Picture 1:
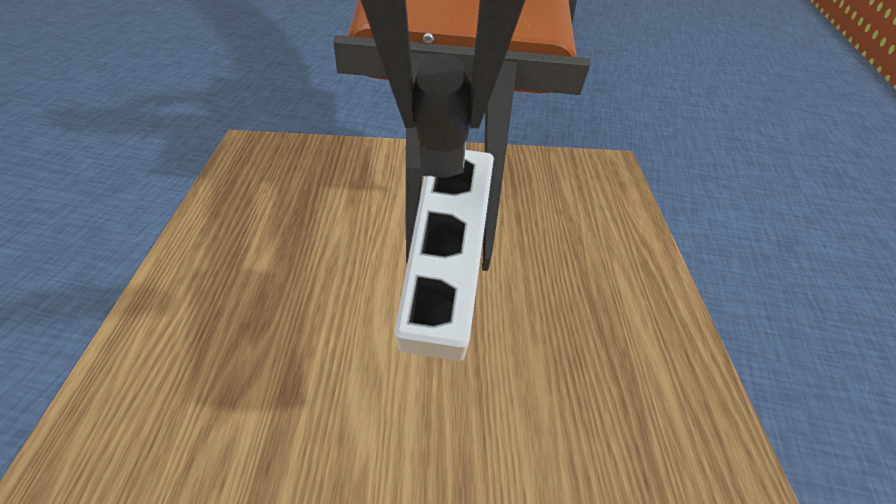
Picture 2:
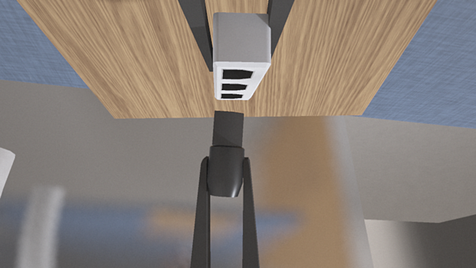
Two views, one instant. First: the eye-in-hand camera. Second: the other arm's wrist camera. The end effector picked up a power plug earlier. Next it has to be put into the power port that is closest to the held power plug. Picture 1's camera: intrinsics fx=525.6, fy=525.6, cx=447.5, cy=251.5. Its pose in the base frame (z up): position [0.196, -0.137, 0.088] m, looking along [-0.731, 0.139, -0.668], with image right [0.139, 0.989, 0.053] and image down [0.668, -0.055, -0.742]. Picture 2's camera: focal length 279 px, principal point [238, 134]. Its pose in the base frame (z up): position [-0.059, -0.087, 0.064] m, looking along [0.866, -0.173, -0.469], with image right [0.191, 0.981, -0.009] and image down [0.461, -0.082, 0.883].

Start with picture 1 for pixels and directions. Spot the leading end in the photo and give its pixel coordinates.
[444, 157]
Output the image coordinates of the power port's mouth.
[454, 175]
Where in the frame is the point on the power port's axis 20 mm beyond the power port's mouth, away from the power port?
[457, 142]
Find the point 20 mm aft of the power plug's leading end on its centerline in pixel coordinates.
[442, 116]
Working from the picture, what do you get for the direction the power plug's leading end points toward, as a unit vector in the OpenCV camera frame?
[0.02, 0.45, 0.89]
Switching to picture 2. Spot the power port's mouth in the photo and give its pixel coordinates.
[237, 74]
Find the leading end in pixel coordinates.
[229, 114]
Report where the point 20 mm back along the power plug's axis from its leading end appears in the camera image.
[226, 157]
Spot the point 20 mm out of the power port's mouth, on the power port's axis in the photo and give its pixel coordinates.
[237, 118]
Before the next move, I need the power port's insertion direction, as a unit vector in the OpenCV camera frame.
[0.00, -1.00, 0.07]
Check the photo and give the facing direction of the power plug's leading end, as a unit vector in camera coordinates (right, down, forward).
[0.06, -0.99, 0.11]
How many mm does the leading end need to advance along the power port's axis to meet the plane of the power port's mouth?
17.5 mm
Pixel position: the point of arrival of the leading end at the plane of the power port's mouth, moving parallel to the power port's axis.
[229, 77]
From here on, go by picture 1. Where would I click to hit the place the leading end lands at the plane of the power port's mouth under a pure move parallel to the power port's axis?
[443, 185]
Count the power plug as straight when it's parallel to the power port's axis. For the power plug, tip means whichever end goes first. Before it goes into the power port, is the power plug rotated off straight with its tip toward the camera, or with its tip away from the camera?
It's rotated with its tip toward the camera.
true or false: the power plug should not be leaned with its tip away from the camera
false
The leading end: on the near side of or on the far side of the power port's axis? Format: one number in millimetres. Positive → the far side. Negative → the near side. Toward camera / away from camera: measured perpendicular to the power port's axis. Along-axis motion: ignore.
-4.6
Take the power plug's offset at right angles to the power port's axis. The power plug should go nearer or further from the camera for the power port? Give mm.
Further, 4.6 mm.
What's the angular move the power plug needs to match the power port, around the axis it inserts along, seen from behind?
3 degrees clockwise
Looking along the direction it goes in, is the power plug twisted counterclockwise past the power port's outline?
Yes.
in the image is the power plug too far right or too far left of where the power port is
too far left
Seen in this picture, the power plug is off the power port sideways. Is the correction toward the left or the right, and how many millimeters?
Toward the right, 3.7 mm
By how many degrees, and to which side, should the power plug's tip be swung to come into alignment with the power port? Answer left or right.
4 degrees, left
